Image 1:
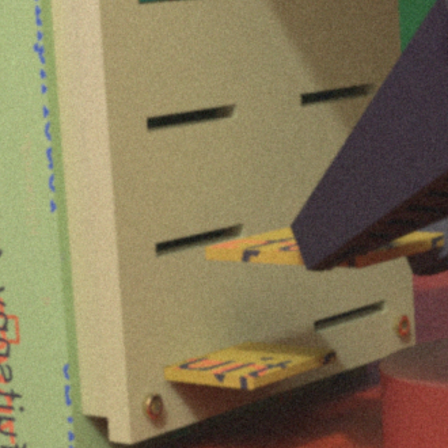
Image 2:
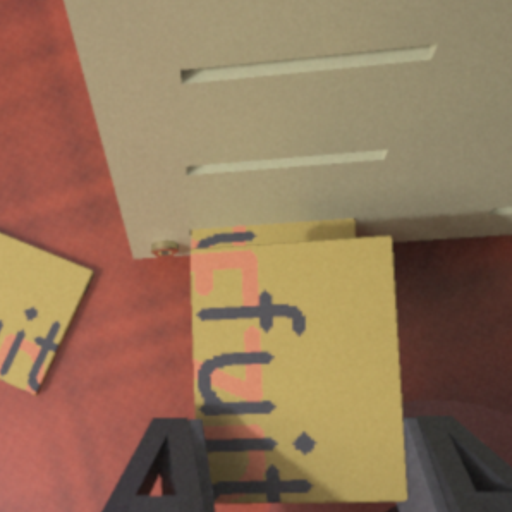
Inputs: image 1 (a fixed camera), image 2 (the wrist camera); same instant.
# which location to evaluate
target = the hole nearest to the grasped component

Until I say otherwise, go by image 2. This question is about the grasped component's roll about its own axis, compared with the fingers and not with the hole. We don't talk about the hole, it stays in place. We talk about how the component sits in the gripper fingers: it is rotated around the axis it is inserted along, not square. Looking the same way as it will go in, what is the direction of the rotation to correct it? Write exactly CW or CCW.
CW
